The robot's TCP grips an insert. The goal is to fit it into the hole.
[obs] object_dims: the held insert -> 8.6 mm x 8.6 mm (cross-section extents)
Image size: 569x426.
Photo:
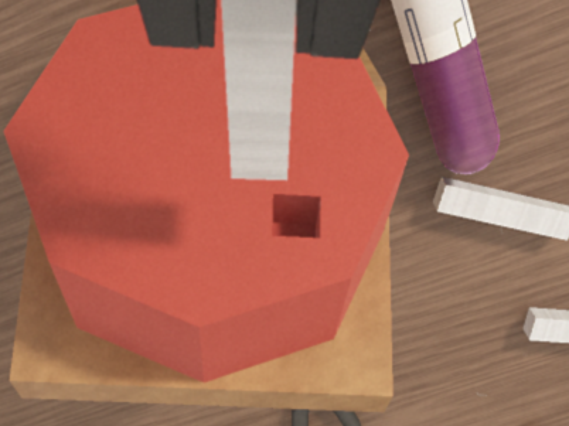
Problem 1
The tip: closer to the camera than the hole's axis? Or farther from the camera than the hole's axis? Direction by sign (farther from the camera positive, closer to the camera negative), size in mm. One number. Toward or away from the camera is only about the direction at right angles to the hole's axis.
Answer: -4
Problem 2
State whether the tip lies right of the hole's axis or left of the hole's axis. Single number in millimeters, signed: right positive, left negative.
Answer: -7
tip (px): (260, 156)
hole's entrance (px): (296, 215)
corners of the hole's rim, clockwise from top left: (272, 193), (321, 196), (320, 238), (271, 235)
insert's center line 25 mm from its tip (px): (259, 28)
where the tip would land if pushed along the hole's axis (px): (256, 230)
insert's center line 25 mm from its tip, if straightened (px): (266, 28)
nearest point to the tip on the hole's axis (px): (307, 139)
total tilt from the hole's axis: 2 degrees
